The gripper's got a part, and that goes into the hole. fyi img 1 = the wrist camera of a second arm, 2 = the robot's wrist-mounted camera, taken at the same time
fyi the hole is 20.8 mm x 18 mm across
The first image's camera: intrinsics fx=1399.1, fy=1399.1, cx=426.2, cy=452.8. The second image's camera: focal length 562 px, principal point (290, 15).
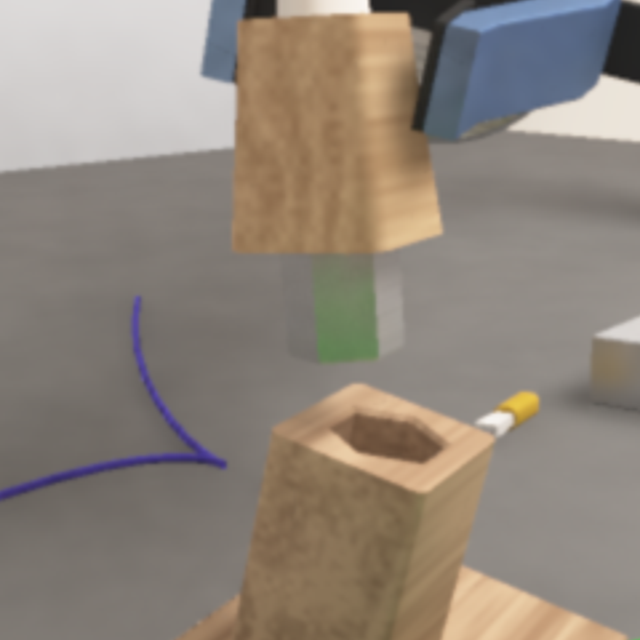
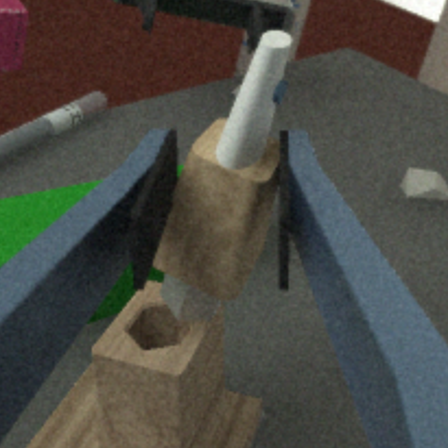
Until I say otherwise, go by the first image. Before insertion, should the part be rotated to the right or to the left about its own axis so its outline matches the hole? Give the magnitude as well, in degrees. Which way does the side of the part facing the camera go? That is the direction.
0°
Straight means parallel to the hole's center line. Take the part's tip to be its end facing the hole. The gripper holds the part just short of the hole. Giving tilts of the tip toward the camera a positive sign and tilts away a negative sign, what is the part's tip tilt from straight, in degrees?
+9°
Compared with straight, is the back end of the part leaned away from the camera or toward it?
Away from the camera
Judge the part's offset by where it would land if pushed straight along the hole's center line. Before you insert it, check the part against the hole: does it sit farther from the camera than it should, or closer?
Farther
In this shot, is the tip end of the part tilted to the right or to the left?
It's tilted to the right.
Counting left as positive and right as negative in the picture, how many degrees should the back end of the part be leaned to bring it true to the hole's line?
-16°
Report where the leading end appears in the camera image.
(346, 352)
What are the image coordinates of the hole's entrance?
(387, 434)
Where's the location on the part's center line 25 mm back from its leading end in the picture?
(337, 206)
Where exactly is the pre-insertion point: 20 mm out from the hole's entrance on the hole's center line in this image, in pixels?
(412, 327)
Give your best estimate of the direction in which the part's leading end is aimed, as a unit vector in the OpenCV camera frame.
[0.05, 0.96, 0.27]
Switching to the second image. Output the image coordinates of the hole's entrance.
(161, 322)
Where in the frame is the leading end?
(192, 297)
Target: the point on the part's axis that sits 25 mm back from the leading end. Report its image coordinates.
(213, 233)
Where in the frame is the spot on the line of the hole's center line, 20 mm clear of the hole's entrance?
(159, 267)
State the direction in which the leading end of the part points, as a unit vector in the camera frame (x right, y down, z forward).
[-0.30, 0.90, 0.32]
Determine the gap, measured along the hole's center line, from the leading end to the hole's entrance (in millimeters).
12
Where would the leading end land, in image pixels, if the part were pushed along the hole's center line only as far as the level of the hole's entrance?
(193, 329)
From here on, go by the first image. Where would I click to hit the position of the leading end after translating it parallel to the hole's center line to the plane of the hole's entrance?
(333, 413)
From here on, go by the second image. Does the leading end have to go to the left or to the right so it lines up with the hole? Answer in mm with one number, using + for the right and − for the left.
-10
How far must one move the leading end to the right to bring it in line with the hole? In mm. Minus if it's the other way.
-10
